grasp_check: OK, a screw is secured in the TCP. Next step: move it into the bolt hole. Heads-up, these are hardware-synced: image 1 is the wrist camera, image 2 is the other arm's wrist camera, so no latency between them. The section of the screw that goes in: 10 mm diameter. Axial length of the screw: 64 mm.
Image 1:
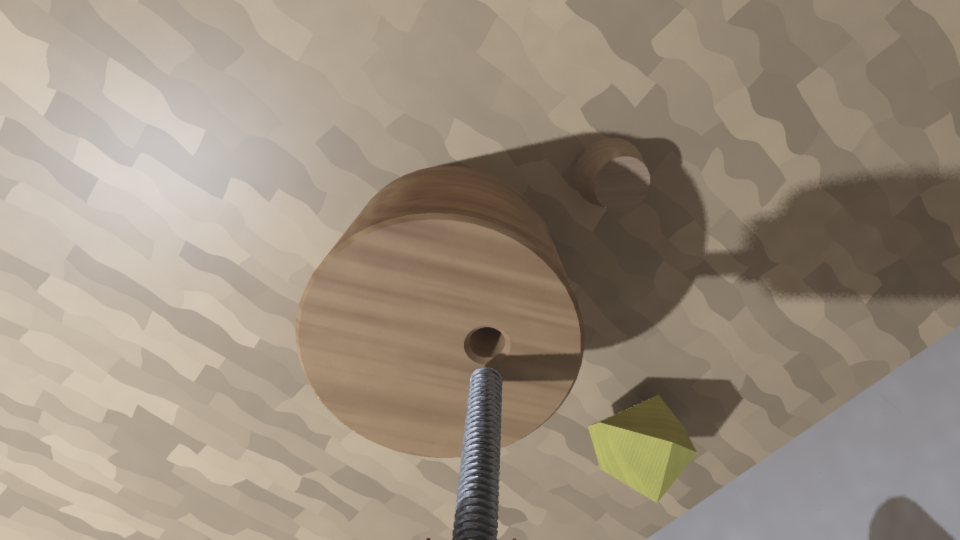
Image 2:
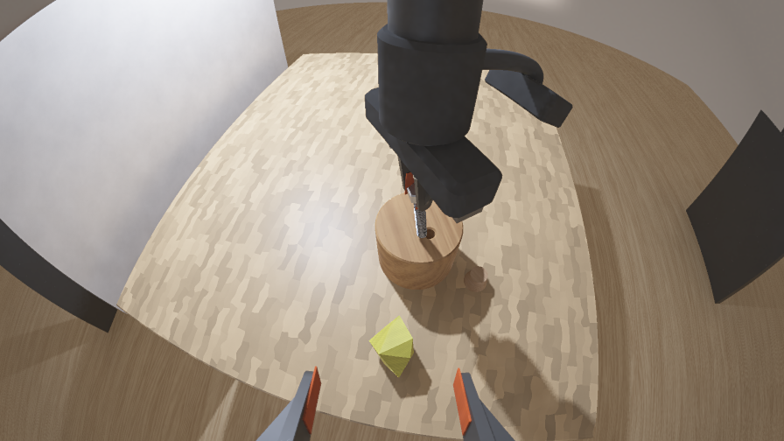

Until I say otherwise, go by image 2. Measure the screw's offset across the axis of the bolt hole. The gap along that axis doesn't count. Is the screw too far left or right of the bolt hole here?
left
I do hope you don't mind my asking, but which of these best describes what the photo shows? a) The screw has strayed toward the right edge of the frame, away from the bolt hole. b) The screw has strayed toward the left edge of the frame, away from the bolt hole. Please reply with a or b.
b
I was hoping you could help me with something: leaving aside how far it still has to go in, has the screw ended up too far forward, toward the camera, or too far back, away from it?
forward
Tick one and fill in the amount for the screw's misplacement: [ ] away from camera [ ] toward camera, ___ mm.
Toward camera, 5.6 mm
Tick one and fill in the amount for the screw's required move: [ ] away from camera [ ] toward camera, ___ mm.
Away from camera, 5.6 mm
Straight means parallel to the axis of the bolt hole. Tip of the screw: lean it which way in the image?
Left
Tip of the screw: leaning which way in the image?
Right
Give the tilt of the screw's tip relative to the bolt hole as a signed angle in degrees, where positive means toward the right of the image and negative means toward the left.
+6°
